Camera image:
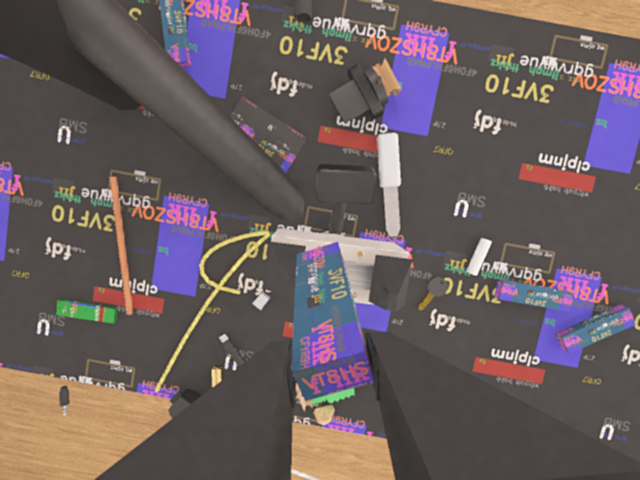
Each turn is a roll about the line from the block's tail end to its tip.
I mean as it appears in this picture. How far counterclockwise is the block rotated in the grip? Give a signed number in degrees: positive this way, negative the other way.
13

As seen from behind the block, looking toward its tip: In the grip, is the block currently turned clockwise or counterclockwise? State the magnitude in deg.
counterclockwise, 13°
